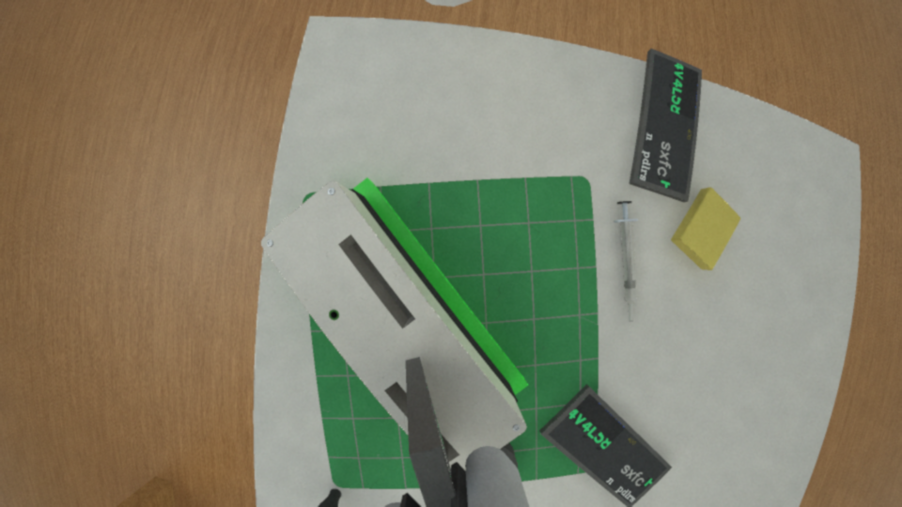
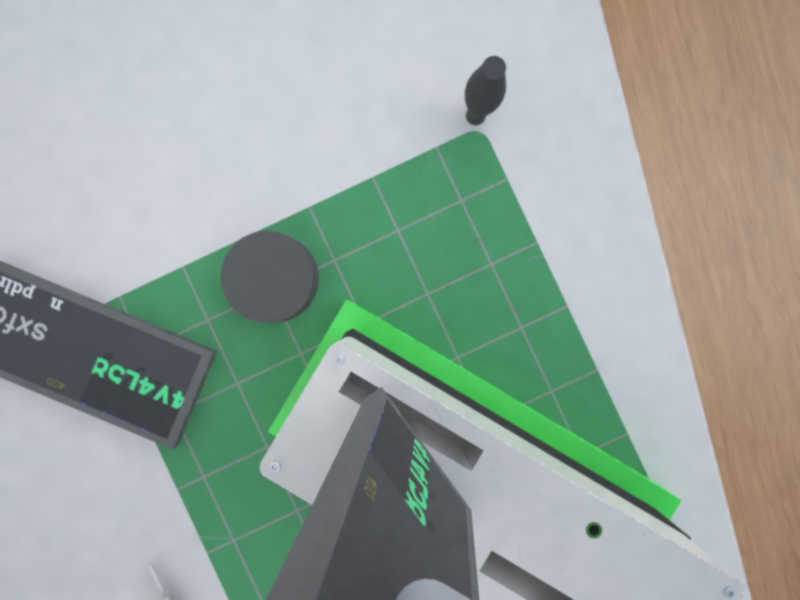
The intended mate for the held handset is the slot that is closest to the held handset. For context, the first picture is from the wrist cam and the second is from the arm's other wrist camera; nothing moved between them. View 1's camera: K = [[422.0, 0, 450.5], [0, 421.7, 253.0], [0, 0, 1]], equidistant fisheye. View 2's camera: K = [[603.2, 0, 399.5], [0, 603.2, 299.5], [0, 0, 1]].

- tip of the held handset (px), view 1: (425, 406)
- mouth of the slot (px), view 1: (422, 424)
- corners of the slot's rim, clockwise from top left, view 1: (384, 390), (396, 381), (460, 454), (447, 463)
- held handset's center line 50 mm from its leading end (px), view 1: (431, 437)
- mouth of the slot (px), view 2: (411, 421)
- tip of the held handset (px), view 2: (417, 454)
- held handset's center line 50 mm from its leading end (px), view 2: (409, 517)
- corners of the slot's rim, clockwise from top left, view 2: (350, 370), (483, 450), (471, 471), (338, 391)
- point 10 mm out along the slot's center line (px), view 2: (411, 426)
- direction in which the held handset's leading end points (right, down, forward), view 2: [0.08, -0.11, 0.99]
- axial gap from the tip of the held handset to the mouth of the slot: 2.1 mm
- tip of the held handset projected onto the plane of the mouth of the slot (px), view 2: (417, 452)
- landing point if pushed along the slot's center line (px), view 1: (425, 405)

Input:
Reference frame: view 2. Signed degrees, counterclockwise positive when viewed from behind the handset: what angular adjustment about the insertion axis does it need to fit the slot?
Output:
+24

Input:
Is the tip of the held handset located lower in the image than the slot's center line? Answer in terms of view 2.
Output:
yes

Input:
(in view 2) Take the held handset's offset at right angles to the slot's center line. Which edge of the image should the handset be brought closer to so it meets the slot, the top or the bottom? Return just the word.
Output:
top

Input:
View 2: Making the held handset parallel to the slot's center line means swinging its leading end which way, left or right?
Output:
left

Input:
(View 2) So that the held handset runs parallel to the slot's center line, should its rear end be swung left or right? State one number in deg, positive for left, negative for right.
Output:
-4

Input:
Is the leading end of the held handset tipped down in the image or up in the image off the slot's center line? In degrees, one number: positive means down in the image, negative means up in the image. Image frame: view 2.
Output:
-7

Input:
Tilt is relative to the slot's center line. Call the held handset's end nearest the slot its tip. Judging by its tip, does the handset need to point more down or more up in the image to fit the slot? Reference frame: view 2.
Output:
down
